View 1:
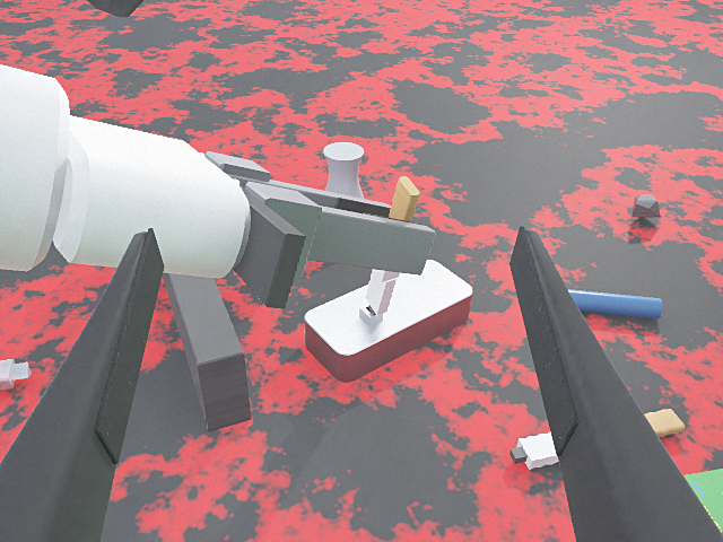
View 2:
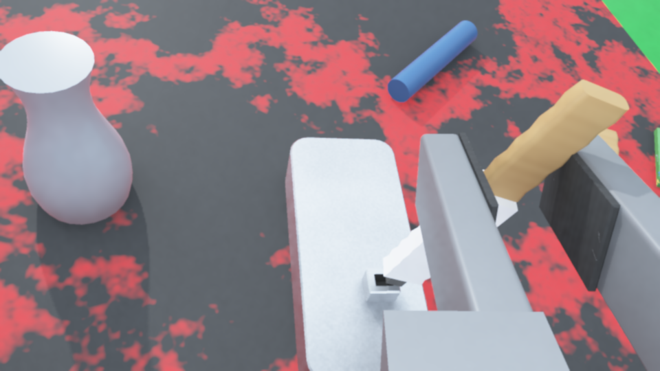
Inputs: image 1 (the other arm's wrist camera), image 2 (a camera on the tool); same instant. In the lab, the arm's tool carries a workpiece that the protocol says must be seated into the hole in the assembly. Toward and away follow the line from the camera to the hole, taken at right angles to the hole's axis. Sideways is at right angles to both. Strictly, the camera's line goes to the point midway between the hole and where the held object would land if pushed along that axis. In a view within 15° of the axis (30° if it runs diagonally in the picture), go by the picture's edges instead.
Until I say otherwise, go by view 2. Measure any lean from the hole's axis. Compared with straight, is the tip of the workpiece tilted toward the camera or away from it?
The tip is tilted 7° toward the camera.

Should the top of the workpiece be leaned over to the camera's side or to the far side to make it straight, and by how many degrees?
To the camera's side, 7 degrees.

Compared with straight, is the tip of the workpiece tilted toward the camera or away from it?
The tip is tilted 7° toward the camera.

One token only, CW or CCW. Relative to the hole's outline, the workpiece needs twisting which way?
CCW

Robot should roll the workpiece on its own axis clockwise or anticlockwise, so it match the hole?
anticlockwise

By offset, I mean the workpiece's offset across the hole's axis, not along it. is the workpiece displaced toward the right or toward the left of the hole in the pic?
toward the right

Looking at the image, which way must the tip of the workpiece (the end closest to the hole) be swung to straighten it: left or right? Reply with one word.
right
